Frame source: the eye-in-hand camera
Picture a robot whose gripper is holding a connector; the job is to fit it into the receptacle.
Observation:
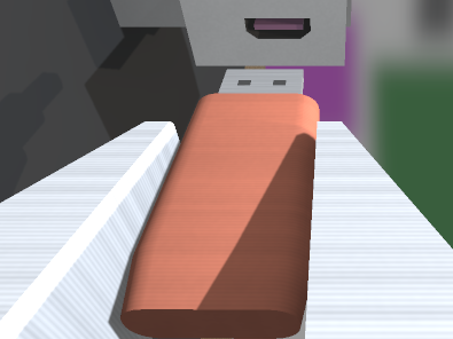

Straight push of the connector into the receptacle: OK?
Yes. It's lined up and straight, so guide it straight in.
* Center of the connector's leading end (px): [266, 78]
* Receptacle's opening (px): [278, 28]
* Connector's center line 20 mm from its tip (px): [247, 161]
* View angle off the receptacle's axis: 31°
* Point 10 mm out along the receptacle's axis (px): [273, 52]
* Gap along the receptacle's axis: 1.88 cm
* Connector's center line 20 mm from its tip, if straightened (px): [248, 161]
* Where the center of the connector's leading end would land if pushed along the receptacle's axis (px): [277, 28]
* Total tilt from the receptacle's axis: 0°
